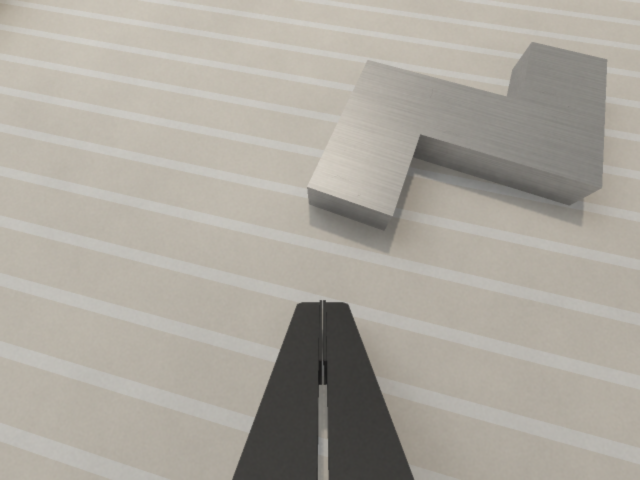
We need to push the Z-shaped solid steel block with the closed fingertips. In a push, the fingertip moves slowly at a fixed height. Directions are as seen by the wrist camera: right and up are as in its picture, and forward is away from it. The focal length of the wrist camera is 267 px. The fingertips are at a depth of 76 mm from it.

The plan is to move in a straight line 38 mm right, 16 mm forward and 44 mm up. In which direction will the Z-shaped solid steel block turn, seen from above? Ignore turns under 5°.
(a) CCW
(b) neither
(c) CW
b

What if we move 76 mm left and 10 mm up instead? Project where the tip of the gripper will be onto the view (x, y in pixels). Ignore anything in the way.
(55, 274)

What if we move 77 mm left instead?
(50, 311)

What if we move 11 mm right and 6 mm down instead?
(360, 334)
